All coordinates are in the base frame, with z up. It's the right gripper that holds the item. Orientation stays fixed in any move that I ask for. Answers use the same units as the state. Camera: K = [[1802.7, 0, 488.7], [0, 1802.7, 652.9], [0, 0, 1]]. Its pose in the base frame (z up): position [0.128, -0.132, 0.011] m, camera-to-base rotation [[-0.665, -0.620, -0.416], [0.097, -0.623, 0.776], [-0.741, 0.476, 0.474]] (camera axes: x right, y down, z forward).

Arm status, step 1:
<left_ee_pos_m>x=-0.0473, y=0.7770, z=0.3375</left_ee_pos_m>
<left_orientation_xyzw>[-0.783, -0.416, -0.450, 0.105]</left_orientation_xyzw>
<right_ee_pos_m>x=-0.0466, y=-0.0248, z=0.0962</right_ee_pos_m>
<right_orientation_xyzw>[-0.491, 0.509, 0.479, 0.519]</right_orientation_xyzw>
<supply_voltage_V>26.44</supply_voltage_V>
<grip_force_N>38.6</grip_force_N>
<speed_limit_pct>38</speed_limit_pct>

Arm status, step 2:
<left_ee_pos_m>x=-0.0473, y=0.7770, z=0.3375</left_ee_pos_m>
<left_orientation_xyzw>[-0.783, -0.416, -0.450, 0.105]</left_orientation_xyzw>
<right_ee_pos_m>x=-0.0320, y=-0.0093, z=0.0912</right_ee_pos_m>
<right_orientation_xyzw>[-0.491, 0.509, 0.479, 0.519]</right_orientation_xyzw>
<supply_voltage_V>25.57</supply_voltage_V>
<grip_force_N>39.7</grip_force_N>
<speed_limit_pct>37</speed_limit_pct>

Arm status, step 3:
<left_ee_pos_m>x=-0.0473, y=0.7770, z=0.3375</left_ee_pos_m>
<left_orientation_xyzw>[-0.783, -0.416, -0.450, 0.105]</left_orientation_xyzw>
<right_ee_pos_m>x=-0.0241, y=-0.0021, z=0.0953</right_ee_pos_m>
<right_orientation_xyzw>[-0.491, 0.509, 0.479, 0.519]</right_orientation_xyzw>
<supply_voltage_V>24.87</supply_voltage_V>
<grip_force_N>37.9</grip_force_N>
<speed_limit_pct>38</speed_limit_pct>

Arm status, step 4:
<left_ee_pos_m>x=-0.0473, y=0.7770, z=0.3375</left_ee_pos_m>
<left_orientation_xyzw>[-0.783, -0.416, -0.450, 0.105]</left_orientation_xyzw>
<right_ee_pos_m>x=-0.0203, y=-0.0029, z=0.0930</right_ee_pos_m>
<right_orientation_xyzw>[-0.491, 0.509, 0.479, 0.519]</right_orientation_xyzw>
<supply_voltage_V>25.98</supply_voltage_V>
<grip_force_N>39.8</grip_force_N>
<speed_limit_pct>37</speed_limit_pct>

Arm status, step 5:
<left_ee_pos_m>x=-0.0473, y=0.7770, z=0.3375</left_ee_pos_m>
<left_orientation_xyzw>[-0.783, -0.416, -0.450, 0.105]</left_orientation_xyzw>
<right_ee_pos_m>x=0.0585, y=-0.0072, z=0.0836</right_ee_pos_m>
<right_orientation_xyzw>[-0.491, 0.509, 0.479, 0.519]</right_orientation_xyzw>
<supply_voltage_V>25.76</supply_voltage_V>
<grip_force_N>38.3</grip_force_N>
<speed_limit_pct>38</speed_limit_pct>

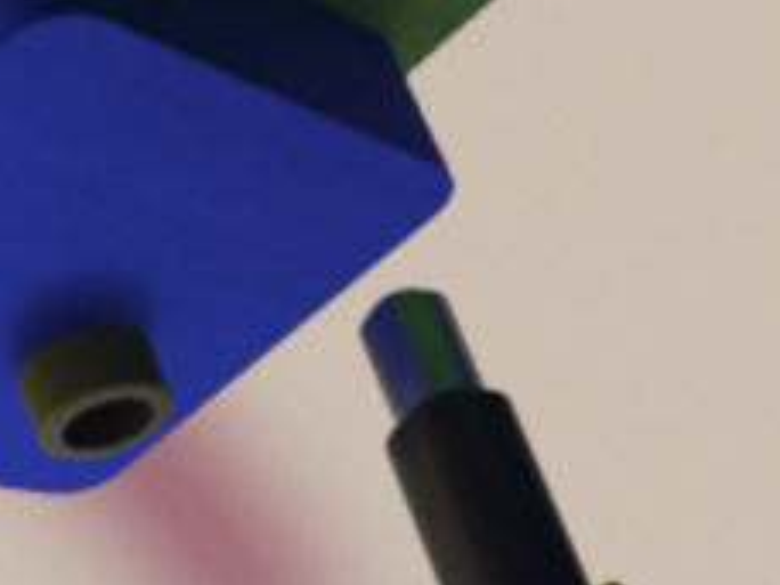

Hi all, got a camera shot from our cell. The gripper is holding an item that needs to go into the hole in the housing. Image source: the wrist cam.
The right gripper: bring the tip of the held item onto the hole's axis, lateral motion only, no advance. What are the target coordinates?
x=0.0649, y=-0.0131, z=0.1149
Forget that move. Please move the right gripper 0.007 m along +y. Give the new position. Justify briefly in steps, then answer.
Now at x=0.0585, y=-0.0072, z=0.0836
Move by x=0.0000, y=0.0070, z=0.0000
x: 0.0585 + 0.0000 = 0.0585
y: -0.0072 + 0.0070 = -0.0002
z: 0.0836 + 0.0000 = 0.0836
Answer: x=0.0585, y=-0.0002, z=0.0836
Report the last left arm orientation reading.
[-0.783, -0.416, -0.450, 0.105]
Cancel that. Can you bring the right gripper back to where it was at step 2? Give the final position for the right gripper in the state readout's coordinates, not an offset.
x=-0.0320, y=-0.0093, z=0.0912
